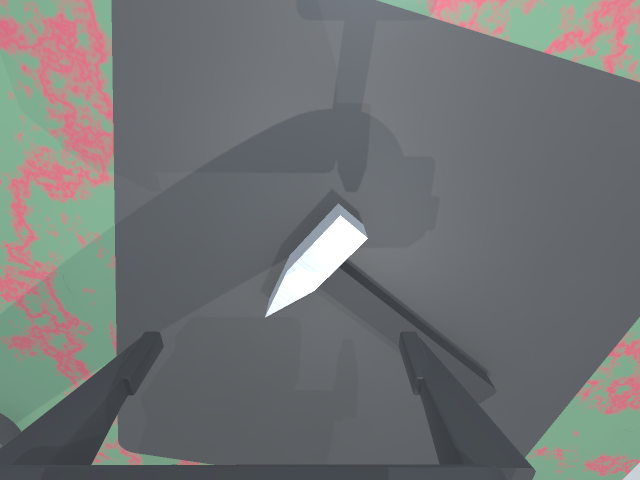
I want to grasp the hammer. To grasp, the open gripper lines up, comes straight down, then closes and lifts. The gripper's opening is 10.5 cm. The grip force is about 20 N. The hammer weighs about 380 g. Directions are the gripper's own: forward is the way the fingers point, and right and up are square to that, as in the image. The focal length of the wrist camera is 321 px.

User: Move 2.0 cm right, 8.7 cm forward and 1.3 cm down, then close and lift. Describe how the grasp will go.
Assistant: It's held firmly, and lifts cleanly.
